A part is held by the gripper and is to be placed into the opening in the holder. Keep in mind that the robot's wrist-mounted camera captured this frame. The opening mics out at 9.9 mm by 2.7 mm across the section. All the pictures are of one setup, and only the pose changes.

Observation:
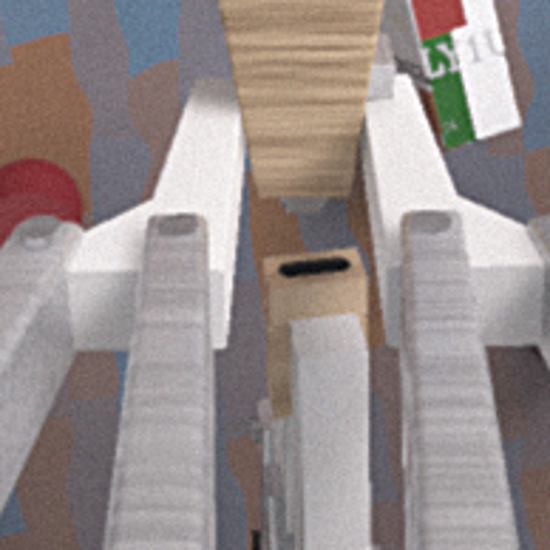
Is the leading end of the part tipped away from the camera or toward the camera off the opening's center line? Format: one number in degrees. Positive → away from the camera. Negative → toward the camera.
-2

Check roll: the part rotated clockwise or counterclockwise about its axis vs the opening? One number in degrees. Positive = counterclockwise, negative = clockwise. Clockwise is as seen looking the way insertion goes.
-9

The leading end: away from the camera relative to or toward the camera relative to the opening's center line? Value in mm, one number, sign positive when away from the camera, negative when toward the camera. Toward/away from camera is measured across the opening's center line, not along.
6.8

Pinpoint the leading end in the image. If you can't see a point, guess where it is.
(303, 210)

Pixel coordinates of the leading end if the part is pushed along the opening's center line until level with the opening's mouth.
(303, 239)

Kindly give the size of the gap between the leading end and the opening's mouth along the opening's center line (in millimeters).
5.2

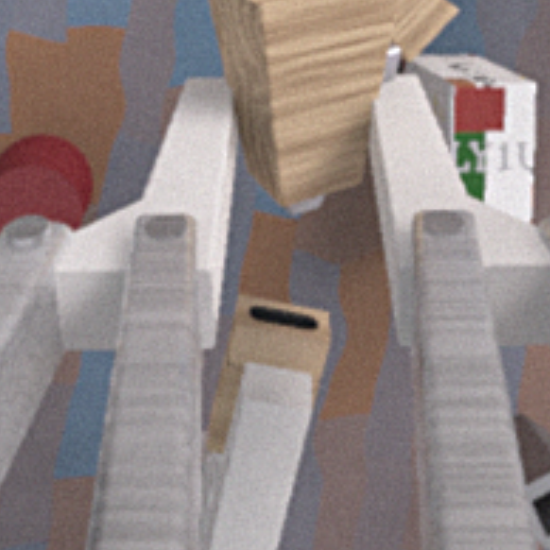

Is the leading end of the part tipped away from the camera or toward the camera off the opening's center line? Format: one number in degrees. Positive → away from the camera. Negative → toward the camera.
3

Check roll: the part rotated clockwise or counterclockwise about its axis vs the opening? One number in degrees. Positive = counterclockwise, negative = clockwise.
28

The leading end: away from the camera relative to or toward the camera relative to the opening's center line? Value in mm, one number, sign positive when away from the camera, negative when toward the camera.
5.4

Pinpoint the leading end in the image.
(304, 209)

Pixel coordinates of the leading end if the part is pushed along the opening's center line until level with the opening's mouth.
(282, 295)

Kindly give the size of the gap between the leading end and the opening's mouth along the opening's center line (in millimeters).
15.4

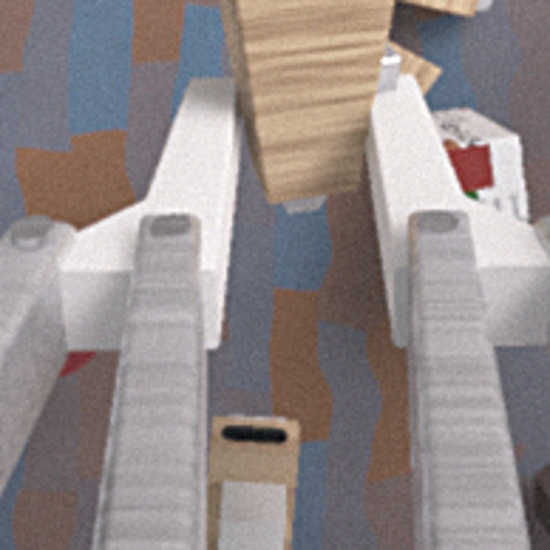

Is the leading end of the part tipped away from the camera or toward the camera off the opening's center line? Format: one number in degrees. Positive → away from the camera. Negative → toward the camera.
3

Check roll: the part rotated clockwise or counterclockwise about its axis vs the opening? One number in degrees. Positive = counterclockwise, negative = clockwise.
15

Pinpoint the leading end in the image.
(303, 209)

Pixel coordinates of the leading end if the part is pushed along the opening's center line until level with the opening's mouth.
(285, 436)

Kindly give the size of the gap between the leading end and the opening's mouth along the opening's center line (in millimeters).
40.7

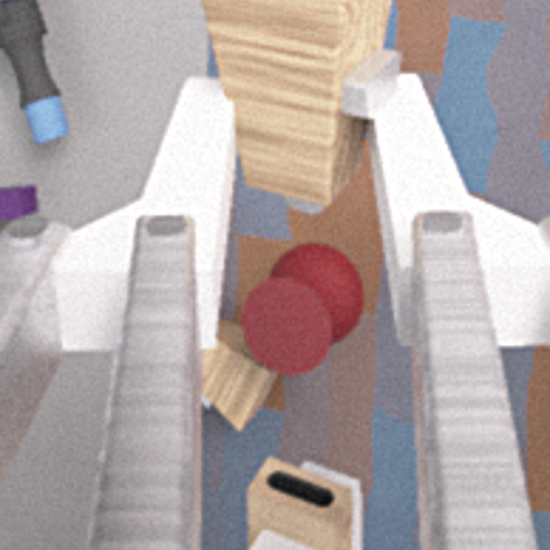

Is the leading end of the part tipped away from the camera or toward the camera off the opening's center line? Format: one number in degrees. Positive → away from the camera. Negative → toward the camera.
2

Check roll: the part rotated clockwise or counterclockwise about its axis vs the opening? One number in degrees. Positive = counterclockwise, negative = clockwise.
-2

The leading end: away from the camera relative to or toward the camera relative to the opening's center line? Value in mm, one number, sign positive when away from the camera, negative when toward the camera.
12.5

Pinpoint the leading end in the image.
(303, 209)

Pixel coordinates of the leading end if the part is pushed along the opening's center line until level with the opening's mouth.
(303, 427)

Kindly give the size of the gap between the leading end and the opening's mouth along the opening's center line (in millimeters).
39.4
